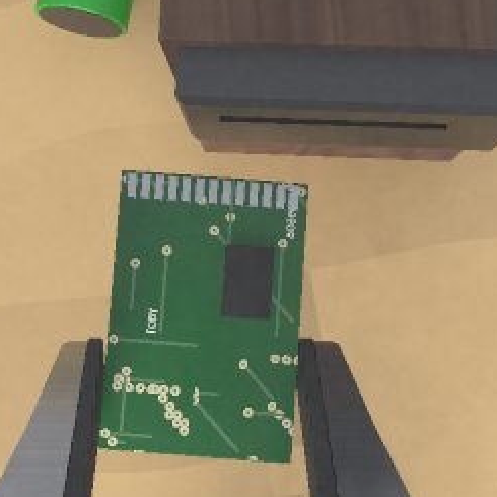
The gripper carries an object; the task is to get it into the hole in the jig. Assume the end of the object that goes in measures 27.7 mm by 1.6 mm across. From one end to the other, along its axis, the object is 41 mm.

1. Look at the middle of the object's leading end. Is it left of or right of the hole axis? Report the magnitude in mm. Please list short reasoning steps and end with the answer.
Leading end at (215, 177), hole at (332, 122)
Gap along the axis ≈ 5.1 mm
Pushed straight in, it lands at (217, 143)
Its miss has a component of 113.9 px left
Scale that way ≈ 7.19 px/mm
Offset = 113.9 / 7.19 = 15.8 mm
Answer: Left, 15.8 mm
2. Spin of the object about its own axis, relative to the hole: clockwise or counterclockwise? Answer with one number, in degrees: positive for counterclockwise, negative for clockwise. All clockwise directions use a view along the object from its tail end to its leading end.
-5
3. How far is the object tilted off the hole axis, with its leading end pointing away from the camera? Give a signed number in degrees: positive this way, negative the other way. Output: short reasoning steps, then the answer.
If it were straight, the object would be seen about 81° from end-on
It's seen about 80° from end-on
Its tail end leans 81 - 80 = 1° towards the camera, so its leading end points away from the camera
Answer: 1
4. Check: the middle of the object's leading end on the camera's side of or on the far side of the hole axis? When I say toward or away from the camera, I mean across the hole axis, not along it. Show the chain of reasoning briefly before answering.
Leading end at (215, 177), hole at (332, 122)
Gap along the axis ≈ 5.1 mm
Pushed straight in, it lands at (217, 143)
Its miss has a component of 26.0 px away from the camera
Scale that way ≈ 1.47 px/mm
Offset = 26.0 / 1.47 = 17.7 mm
Answer: Far side
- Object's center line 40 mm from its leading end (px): (194, 450)
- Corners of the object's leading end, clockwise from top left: (122, 169), (308, 183), (307, 185), (122, 171)
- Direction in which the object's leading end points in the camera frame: [0.08, -0.99, 0.11]
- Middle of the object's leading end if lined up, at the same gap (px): (331, 161)
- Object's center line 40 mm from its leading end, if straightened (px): (200, 450)
